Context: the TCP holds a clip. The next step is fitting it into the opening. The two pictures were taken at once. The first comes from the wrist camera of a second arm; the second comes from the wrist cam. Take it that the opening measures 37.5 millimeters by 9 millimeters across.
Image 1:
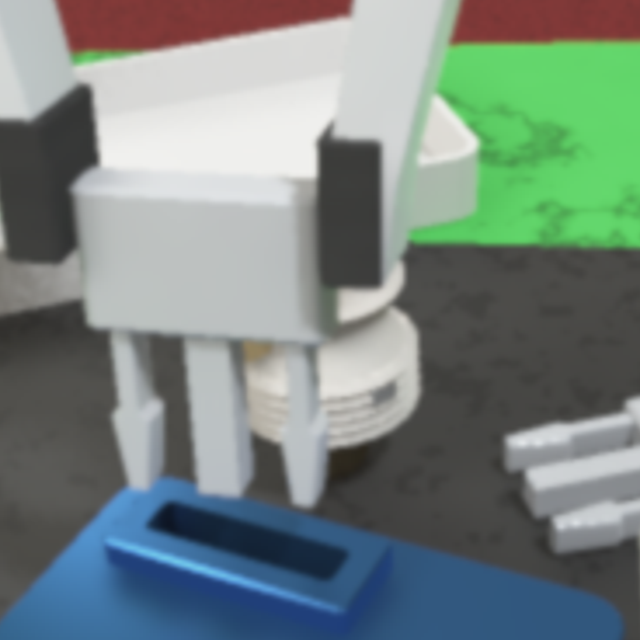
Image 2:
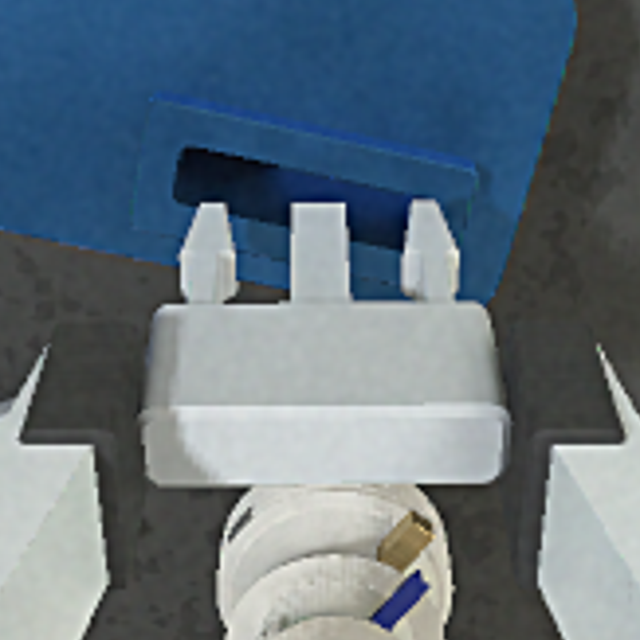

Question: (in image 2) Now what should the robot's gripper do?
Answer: Swing the clip's back end 9° toward the camera, pivoting on its leading end. Turn it 13° clockwise, as seen from its back end. Move the clip 2.4 mm left. Then push it straight in.
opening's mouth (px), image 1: x=245, y=539
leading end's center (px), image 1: x=226, y=486
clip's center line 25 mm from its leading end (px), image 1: x=215, y=349
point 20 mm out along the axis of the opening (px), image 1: x=234, y=447
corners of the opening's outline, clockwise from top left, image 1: x=167, y=498, x=353, y=551, x=330, y=583, x=141, y=527
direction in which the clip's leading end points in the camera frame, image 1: [0.03, 0.83, 0.56]
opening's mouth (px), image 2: x=302, y=200
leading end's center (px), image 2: x=318, y=226
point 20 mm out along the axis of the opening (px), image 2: x=300, y=246
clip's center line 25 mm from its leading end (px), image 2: x=320, y=319
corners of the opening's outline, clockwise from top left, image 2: x=180, y=143, x=435, y=199, x=420, y=256, x=169, y=202
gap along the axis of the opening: 11.4 mm
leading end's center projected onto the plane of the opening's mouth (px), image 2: x=318, y=201
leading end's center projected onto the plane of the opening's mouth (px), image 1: x=233, y=537
